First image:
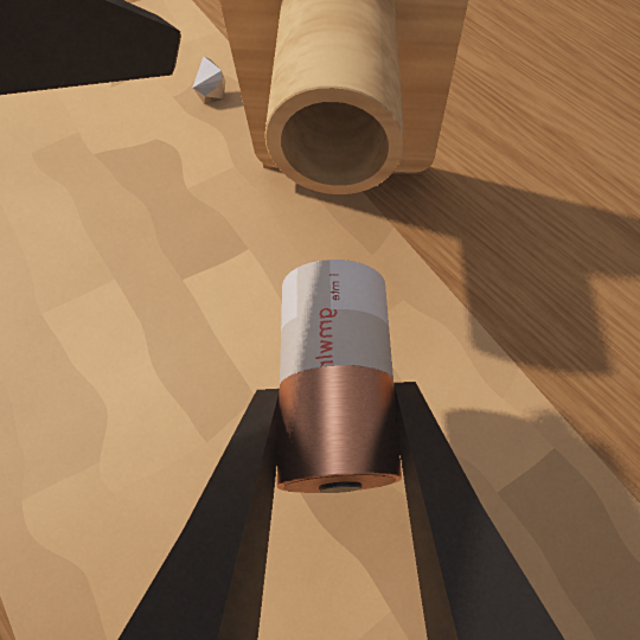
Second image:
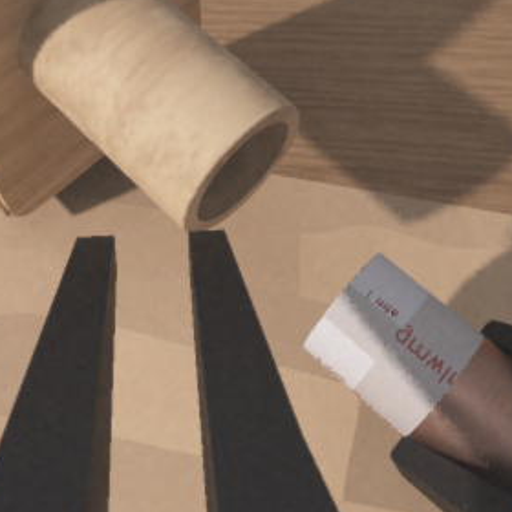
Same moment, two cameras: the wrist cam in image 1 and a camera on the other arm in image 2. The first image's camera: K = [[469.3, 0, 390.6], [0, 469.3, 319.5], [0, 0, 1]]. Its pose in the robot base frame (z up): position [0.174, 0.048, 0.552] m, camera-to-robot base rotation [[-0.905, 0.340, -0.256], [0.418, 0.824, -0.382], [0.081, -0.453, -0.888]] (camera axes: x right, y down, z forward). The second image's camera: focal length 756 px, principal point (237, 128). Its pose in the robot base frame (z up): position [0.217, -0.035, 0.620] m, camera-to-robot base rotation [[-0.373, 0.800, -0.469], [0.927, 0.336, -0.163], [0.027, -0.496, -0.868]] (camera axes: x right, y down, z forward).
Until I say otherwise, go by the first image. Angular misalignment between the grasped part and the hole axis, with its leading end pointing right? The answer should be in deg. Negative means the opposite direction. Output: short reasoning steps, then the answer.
Leading end at (334, 287)
50 mm back along its center line: (339, 443)
If it were straight, that would be at (330, 443)
The difference has a component of 8.8 px right
At about 3.65 px/mm, that's 8.8 / 3.65 = 2.4 mm
Its back end leans asin(2.4 / 50) = 3° that way, so its leading end points left
Answer: -3
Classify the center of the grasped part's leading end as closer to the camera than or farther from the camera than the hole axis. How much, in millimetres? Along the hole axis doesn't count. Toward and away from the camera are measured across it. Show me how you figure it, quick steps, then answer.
The first image: leading end at (334, 287), hole at (335, 147)
The second image: leading end at (341, 299), hole at (244, 172)
Let g be the gap along the axis, d the offset away from the first image's camera, and s the offset to the right in the first image
s ≈ 1.0 mm
In the first image it looks 42.4 mm out along the axis: 0.68 g + 0.73 d = 42.4
In the second image it looks 42.6 mm out along the axis: 0.96 g + 0.27 d + 0.11 s = 42.6
Solving: g = 37.8 mm, d = 22.8 mm
Answer: Farther, 22.8 mm
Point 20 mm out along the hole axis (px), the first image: (334, 196)
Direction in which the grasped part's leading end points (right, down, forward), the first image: [-0.08, -0.89, 0.44]
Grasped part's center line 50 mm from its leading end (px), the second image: (498, 432)
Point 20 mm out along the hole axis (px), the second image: (300, 223)
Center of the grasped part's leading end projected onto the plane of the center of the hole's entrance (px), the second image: (241, 206)
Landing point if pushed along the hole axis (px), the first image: (337, 196)
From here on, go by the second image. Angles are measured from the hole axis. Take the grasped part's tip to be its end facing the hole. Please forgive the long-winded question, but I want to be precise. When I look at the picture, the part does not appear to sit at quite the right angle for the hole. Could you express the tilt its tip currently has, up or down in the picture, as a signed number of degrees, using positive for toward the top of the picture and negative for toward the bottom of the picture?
-3°
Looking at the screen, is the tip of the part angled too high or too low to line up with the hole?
Too low
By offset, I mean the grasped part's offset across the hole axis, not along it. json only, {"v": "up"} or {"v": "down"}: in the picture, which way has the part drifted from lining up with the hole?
{"v": "down"}
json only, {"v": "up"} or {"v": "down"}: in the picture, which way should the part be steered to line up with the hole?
{"v": "up"}
